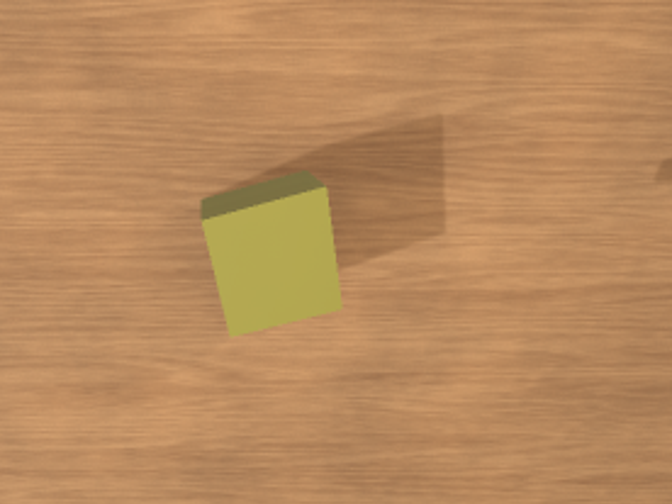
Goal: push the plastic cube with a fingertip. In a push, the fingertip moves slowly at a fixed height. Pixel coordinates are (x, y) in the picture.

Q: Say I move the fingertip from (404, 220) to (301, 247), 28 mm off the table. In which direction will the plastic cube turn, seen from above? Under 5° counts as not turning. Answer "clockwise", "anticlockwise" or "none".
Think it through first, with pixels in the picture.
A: In the picture, it goes mostly left.
The center of mass is at (268, 252). Projected to the push's height, it's at (270, 256).
The push's line passes through the center of mass.
Pushing left, through the center of mass, slides it with almost no turn.
Answer: none
